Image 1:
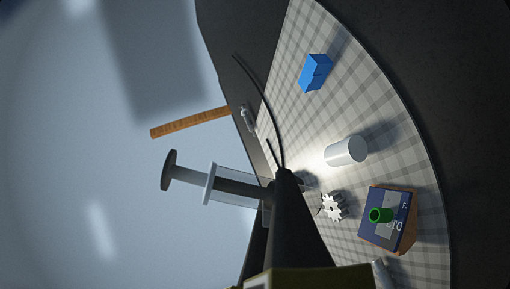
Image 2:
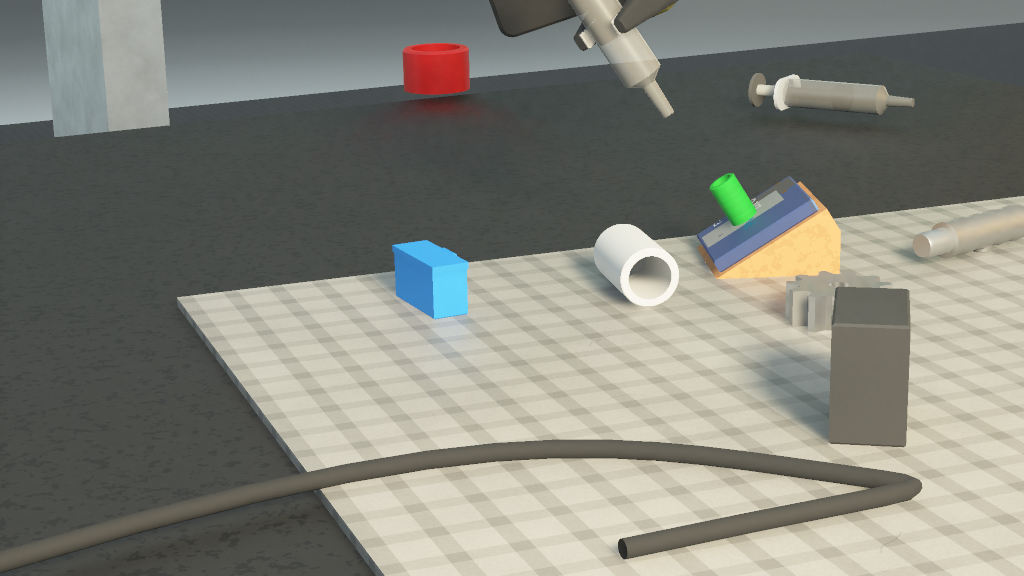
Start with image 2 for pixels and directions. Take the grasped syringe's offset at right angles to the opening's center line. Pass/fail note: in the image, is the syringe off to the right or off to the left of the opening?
Off to the left
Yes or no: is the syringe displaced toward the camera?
Yes
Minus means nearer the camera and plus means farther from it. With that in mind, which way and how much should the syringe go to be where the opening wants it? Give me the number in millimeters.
+3.0 mm
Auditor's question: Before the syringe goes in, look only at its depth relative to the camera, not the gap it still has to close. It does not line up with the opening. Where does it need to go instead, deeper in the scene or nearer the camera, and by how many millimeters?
Deeper in the scene, 3.0 mm
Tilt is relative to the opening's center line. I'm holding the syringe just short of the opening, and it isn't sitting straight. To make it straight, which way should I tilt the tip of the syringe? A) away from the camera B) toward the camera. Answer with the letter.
A
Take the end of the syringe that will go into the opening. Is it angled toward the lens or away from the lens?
Toward the lens
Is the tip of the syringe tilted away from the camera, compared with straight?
No
